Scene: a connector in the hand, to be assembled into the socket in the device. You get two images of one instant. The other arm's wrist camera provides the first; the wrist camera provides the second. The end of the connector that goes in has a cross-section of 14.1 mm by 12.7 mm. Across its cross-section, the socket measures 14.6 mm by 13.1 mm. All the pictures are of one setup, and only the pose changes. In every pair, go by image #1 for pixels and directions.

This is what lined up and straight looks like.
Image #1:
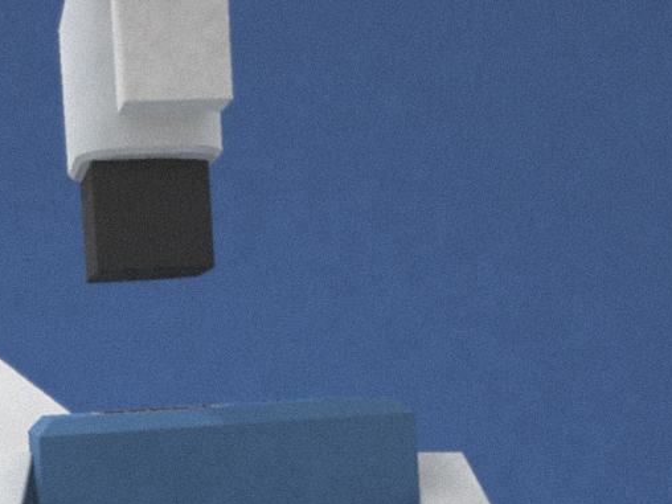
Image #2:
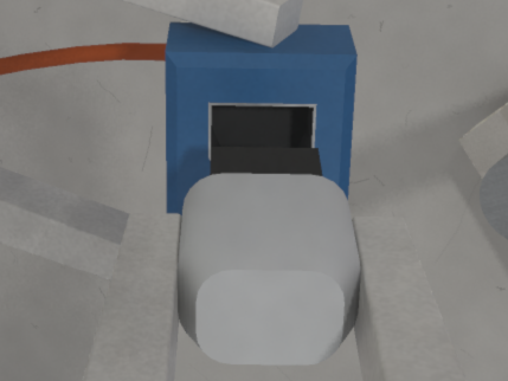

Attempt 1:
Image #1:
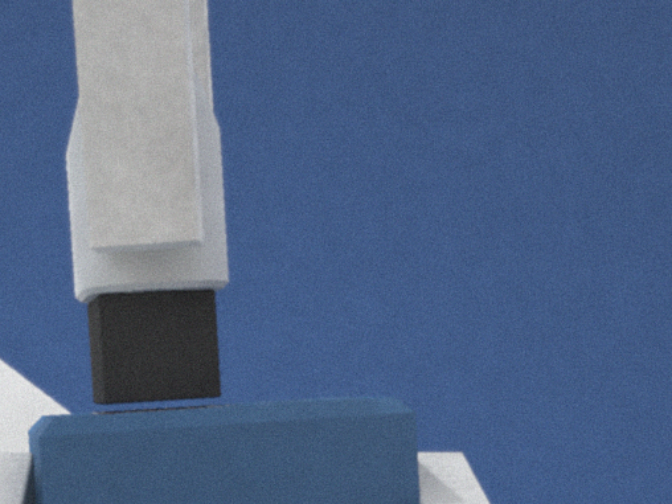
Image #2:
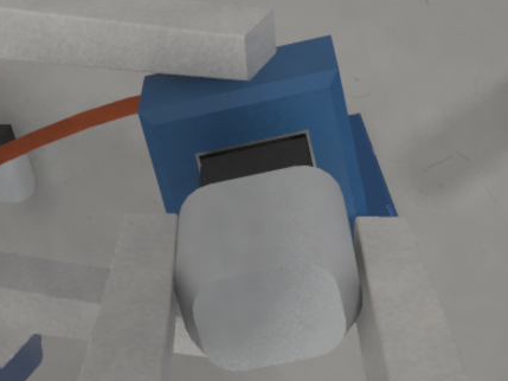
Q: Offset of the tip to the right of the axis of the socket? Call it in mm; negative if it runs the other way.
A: 0
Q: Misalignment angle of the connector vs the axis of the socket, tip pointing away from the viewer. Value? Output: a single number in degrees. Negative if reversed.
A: 0
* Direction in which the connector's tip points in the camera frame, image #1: [0.06, 1.00, 0.06]

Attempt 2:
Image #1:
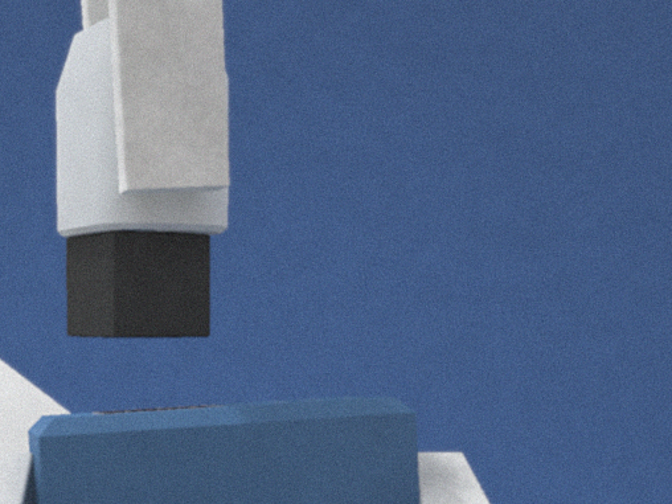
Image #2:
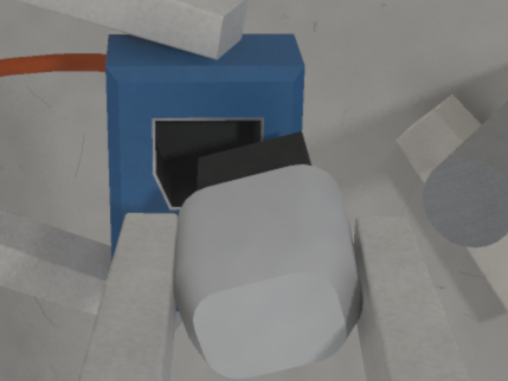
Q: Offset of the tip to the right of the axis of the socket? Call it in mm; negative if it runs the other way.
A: -1
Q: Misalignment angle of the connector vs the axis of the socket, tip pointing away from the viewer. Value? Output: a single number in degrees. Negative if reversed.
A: 3
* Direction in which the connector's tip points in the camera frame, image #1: [0.00, 0.99, 0.11]
